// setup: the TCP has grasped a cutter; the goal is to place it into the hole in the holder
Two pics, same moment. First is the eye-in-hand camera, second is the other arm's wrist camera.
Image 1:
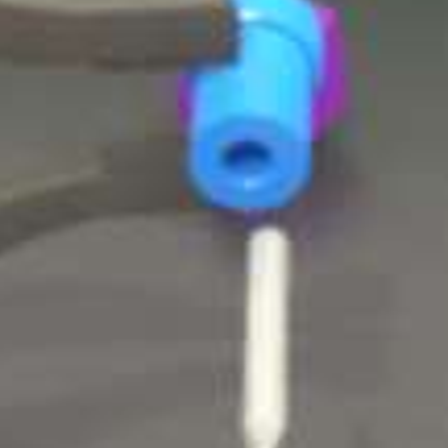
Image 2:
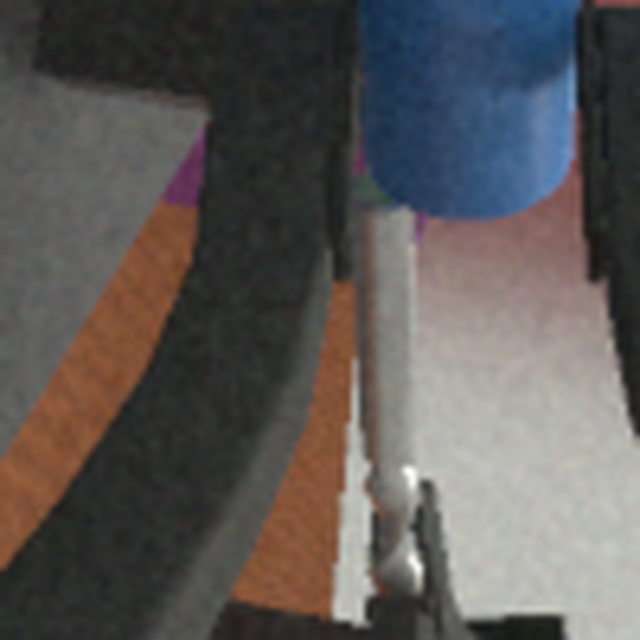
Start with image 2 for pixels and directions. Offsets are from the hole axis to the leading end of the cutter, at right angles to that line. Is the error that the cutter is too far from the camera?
Yes

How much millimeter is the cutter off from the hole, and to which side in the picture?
6 mm to the left
